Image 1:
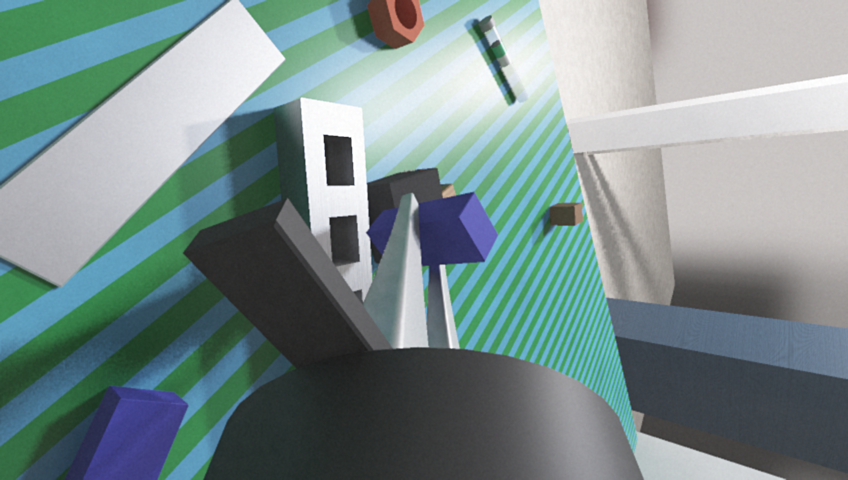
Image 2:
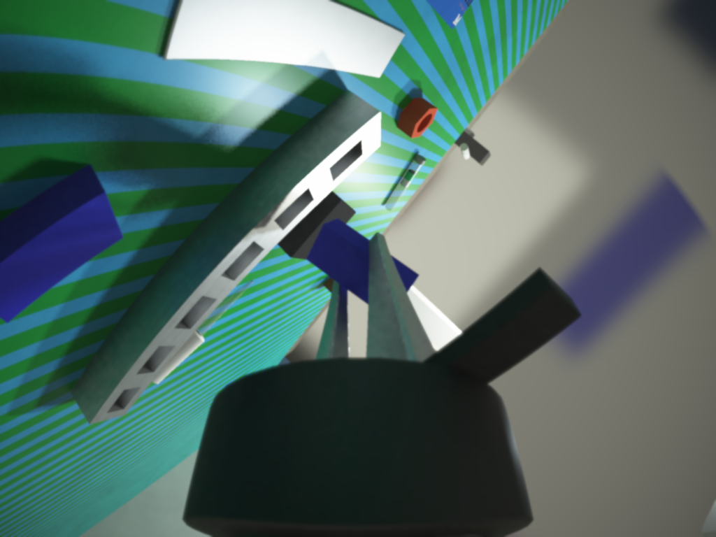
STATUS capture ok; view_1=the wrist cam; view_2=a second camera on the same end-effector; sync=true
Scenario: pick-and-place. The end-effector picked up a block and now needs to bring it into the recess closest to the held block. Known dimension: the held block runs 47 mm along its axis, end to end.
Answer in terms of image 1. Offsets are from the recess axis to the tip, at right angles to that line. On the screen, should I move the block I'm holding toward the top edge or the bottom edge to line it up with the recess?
bottom
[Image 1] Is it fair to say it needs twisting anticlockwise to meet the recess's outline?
No
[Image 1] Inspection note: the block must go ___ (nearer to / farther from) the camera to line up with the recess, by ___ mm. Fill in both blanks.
Nearer to, 9.9 mm
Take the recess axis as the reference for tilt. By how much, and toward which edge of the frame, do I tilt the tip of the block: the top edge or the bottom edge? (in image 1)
7.7° toward the top edge
